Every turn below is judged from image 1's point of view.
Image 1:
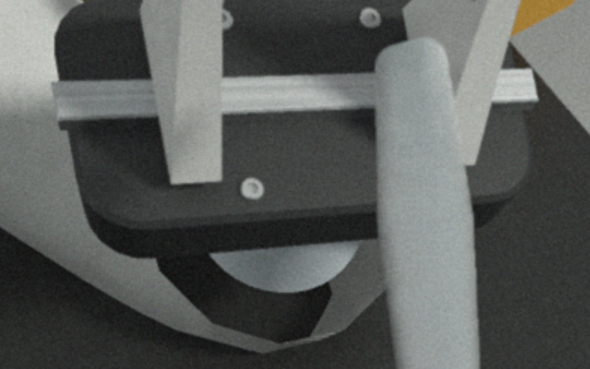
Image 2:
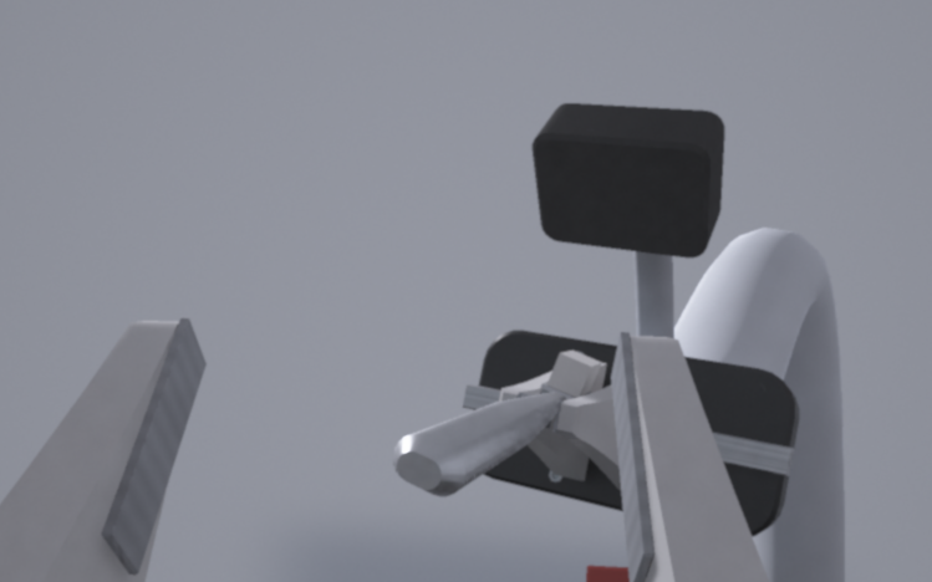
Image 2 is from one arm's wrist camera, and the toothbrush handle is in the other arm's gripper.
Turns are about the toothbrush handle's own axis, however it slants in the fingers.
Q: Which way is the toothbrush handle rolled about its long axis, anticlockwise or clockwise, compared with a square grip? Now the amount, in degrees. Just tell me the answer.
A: Anticlockwise, 14°
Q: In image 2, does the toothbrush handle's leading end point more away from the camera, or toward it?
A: Toward
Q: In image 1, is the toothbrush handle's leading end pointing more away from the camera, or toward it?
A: Away
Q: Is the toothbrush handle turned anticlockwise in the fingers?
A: Yes
